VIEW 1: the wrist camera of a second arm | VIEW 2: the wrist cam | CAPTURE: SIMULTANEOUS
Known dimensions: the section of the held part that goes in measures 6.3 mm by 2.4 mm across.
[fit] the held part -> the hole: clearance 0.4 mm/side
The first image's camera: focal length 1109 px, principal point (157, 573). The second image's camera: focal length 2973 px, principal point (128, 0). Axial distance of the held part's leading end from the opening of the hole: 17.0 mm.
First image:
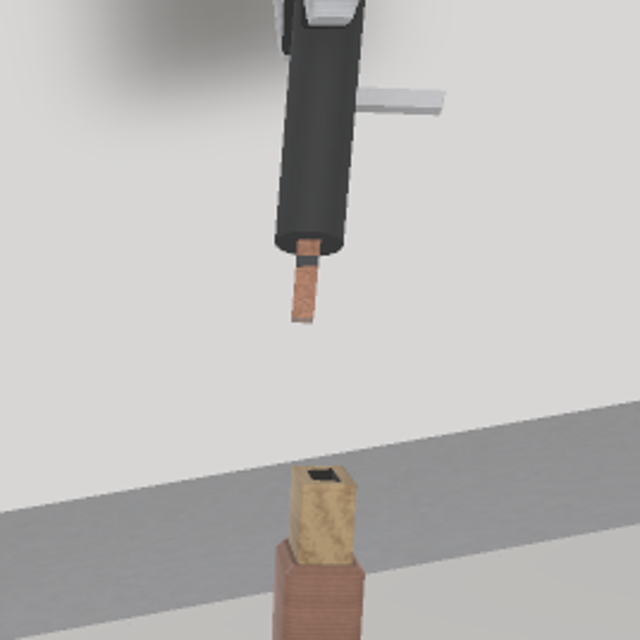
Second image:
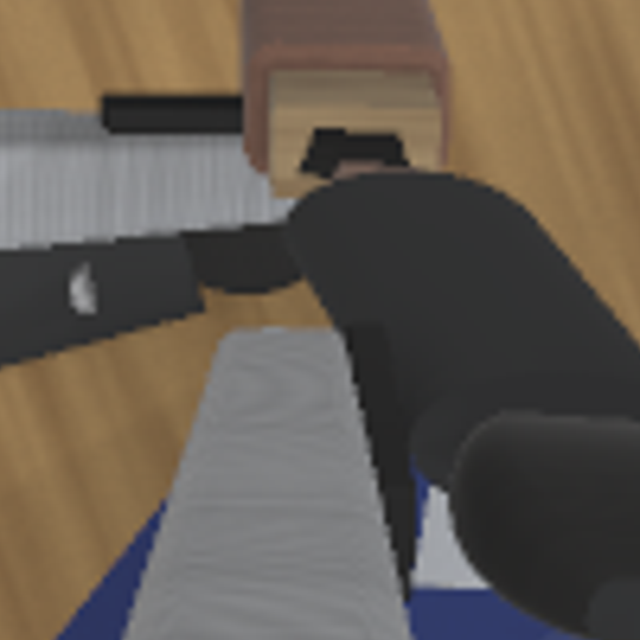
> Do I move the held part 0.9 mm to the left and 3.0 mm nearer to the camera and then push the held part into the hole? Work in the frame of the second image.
Not yet. That move goes the wrong way. Swing the held part's back end 10 deg to the left and 6 deg nearer to the camera, pivoting on its tip. Roll it 7 deg anticlockwise, as seen from its back end. Move the held part 0.9 mm to the left and 3.0 mm further from the camera. Then guide it straight in.
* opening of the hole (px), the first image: (323, 475)
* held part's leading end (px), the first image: (302, 320)
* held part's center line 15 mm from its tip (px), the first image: (314, 176)
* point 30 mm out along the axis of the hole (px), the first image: (337, 193)
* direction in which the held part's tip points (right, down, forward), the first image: [-0.07, 0.99, 0.11]
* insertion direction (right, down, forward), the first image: [-0.01, 0.95, 0.30]
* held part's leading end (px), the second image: (376, 183)
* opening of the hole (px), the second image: (355, 154)
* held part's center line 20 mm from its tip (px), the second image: (475, 323)
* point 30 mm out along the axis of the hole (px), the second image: (384, 312)
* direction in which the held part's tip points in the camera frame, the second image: [-0.16, -0.28, 0.94]
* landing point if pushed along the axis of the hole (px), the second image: (361, 105)
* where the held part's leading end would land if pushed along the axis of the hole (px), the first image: (295, 474)
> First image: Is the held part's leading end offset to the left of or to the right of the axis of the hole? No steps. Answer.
left
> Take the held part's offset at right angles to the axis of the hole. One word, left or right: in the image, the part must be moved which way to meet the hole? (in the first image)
right
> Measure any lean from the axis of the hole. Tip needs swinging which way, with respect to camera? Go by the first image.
Away from the camera.
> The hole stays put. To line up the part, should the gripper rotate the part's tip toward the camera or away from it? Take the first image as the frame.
Rotate the tip 11° away from the camera.
